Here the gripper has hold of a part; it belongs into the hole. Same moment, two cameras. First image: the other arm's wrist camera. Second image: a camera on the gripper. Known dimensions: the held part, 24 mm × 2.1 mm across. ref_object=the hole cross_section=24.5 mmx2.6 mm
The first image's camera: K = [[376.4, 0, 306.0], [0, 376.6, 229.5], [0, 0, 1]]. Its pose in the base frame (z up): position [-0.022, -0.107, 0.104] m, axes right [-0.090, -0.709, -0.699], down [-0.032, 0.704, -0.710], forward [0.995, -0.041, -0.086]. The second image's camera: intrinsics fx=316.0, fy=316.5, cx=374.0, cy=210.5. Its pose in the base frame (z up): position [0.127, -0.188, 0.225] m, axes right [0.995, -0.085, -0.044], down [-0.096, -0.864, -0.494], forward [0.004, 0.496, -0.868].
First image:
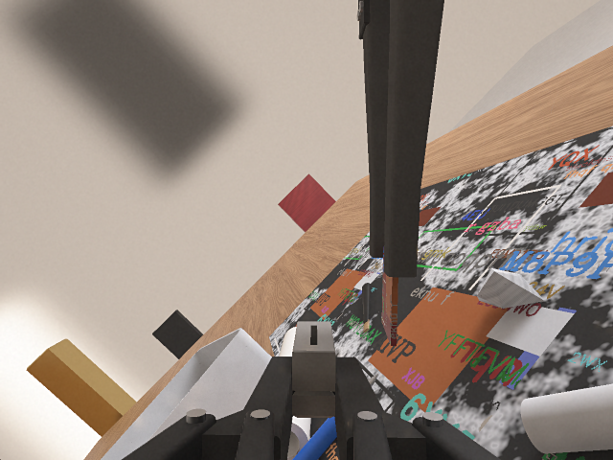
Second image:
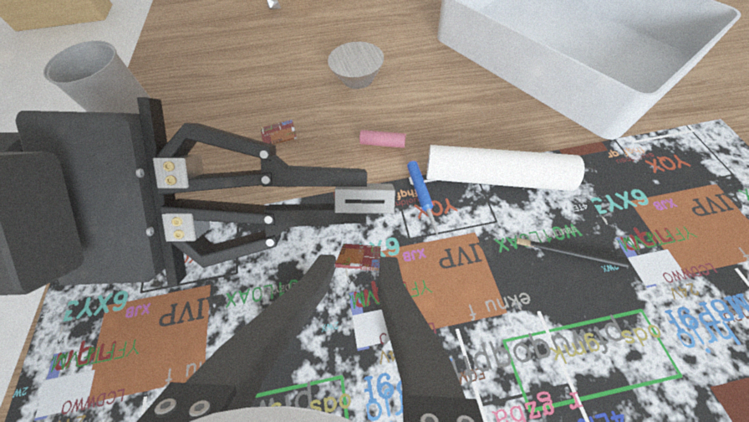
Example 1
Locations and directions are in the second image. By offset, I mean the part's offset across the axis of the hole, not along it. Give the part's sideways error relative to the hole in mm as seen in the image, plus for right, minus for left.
-1.0 mm

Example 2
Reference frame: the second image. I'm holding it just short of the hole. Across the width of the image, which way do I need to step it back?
To the right.

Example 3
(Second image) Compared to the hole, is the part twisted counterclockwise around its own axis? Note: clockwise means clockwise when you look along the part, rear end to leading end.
no

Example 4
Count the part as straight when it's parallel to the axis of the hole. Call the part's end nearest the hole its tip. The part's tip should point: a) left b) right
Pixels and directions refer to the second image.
a

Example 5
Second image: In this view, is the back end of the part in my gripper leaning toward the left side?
Yes

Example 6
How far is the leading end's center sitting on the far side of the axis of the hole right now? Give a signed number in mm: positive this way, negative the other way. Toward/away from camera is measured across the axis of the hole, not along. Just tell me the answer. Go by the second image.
+28.6
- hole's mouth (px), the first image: (314, 334)
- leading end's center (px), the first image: (388, 333)
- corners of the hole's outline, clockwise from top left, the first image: (310, 325), (317, 325), (317, 345), (310, 344)
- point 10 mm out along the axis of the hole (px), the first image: (314, 308)
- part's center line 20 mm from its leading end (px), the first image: (389, 282)
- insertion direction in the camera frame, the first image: [0.00, 1.00, 0.03]
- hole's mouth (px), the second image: (364, 201)
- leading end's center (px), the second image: (362, 246)
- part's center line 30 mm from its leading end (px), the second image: (357, 266)
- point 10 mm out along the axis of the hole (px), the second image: (364, 205)
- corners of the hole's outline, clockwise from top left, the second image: (344, 199), (384, 199), (384, 203), (344, 203)
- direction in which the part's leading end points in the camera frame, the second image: [0.05, -0.25, 0.97]
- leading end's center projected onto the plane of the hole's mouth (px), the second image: (362, 245)
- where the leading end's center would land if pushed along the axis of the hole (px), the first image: (388, 336)
